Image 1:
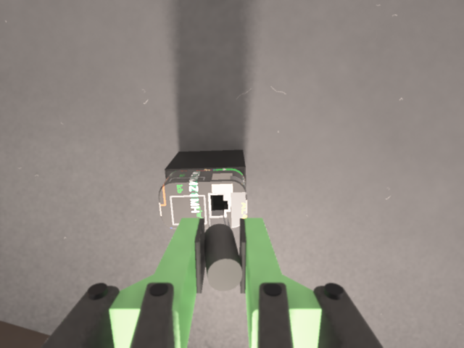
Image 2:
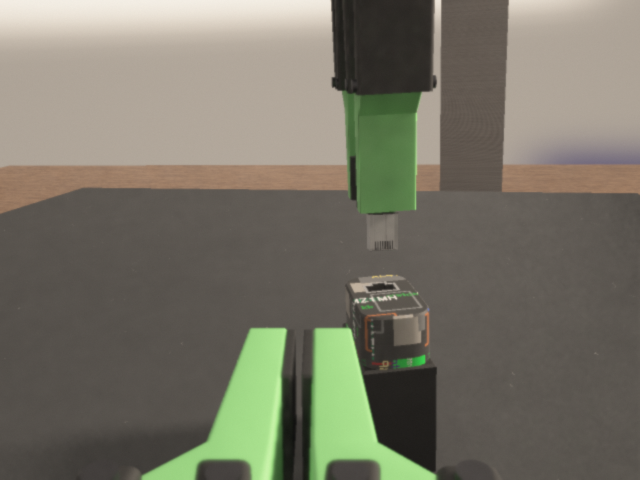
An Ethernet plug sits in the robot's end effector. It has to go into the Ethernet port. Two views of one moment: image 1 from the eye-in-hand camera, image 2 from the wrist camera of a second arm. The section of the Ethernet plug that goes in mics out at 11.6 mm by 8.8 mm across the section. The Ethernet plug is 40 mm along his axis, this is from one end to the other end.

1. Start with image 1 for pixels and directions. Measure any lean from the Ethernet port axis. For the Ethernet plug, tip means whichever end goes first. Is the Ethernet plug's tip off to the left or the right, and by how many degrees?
The left, 8°
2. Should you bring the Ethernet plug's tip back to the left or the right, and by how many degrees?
The right, 8°
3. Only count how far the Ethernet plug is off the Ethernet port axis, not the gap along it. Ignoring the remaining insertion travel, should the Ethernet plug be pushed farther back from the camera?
No.
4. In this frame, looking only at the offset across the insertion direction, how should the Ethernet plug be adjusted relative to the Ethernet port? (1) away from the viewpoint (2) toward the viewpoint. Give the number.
2
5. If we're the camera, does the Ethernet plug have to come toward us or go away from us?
toward us
